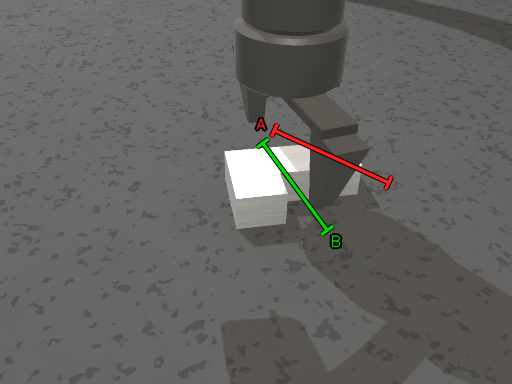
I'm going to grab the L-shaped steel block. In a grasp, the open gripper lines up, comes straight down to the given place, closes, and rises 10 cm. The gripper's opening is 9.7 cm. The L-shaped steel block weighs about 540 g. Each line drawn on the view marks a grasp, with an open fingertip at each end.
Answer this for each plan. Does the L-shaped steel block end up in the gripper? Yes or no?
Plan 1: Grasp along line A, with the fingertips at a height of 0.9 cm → No
